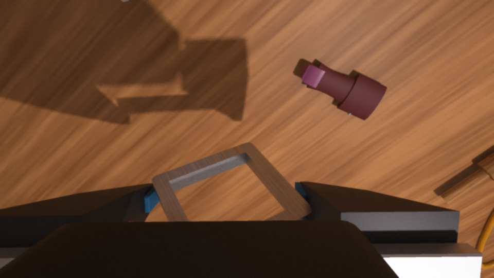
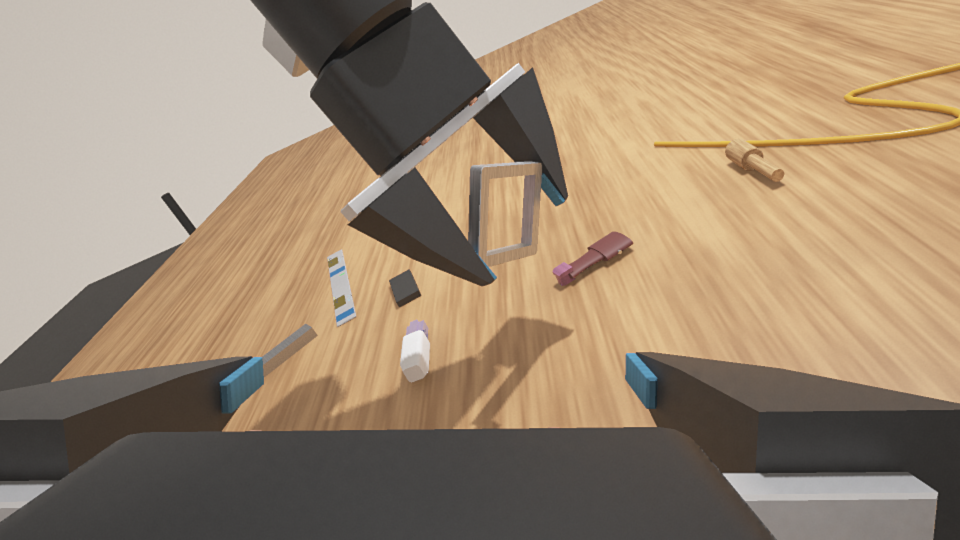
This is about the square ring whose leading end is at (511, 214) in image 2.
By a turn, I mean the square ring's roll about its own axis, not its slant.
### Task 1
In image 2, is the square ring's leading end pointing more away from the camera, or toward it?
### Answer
toward
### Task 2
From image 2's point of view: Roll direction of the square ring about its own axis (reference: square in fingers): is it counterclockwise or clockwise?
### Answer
clockwise
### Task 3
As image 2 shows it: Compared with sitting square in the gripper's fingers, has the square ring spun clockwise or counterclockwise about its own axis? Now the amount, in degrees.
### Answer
clockwise, 30°
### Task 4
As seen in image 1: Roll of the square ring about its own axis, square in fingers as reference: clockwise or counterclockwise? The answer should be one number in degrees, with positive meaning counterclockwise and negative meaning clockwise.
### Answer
30
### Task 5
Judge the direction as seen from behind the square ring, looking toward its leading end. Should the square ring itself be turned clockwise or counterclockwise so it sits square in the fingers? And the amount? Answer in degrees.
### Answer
clockwise, 30°
